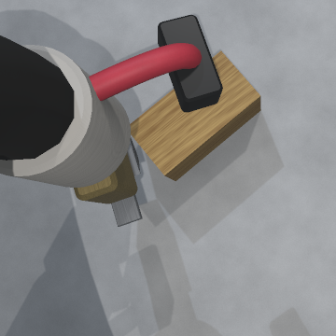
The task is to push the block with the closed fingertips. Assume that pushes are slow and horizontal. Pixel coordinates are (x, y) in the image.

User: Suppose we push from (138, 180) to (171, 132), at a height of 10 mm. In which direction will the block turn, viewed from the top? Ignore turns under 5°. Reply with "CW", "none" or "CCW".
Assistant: CW
